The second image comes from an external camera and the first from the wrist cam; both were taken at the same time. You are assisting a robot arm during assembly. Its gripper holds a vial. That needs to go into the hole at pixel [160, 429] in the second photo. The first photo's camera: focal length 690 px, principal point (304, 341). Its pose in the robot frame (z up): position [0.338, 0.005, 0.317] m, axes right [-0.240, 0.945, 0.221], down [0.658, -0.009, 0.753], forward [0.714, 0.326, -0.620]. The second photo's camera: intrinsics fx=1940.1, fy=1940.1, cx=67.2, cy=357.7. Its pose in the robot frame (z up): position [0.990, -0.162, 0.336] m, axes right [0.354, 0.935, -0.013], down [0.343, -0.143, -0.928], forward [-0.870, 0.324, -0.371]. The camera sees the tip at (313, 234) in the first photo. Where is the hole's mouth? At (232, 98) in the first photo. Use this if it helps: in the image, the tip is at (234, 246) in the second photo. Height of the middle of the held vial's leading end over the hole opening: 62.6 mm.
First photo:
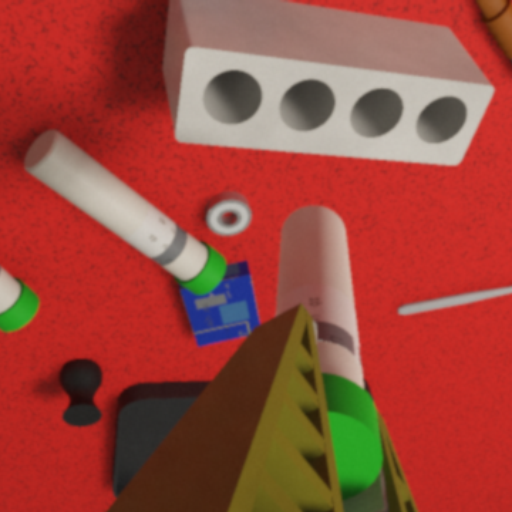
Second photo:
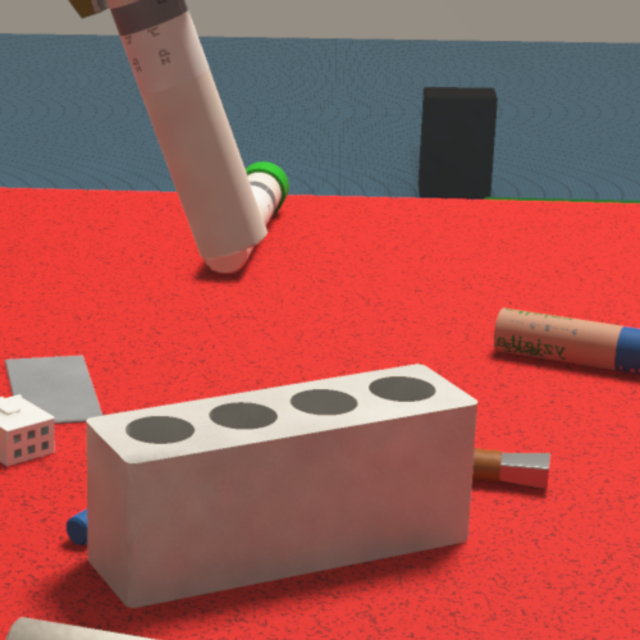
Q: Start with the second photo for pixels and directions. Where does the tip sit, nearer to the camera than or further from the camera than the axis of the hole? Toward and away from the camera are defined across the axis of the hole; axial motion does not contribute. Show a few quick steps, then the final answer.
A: The second photo: tip at (234, 246), hole at (160, 429)
The first photo: tip at (313, 234), hole at (232, 98)
Let g be the gap along the axis, d the offset away from the second photo's camera, and s the offset to the right in the second photo
s ≈ 22.6 mm
In the second photo it looks 56.1 mm out along the axis: 0.91 g + 0.41 d - 0.01 s = 56.1
In the first photo it looks 48.6 mm out along the axis: 0.52 g - 0.56 d + 0.64 s = 48.6
Solving: g = 63.0 mm, d = -2.5 mm
So: nearer
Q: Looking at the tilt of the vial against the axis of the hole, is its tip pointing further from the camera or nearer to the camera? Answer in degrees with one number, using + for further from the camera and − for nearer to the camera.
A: -6
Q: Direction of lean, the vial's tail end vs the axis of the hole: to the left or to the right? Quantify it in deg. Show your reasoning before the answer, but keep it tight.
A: Tip at (234, 246)
50 mm back along its center line: (179, 93)
If it were straight, that would be at (237, 86)
The difference has a component of 58.2 px to the left
At about 3.36 px/mm, that's 58.2 / 3.36 = 17.3 mm
Its tail end leans asin(17.3 / 50) = 20° that way, so its tip points to the right
So: left, 20 deg
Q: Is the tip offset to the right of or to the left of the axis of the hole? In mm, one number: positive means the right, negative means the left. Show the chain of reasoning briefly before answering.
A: Tip at (234, 246), hole at (160, 429)
Gap along the axis ≈ 62.6 mm
Pushed straight in, it lands at (231, 433)
Its miss has a component of 71.0 px to the right
Scale that way ≈ 3.14 px/mm
Offset = 71.0 / 3.14 = 22.6 mm
So: +22.6
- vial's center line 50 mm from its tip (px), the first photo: (315, 311)
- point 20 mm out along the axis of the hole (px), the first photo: (241, 128)
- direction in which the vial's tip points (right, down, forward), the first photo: [0.00, -0.55, 0.83]
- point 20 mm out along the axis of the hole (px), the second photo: (160, 371)
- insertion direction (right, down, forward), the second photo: [0.01, 0.93, 0.37]
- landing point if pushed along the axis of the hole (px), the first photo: (276, 130)
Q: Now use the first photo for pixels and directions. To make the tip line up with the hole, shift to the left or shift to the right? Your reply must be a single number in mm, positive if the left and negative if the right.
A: +12.2
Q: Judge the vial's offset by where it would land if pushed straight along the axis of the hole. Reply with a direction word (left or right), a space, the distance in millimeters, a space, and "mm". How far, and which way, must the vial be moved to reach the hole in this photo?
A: left 12.2 mm
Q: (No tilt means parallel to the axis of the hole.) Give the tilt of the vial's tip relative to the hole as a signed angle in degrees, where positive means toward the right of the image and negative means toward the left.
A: +8°
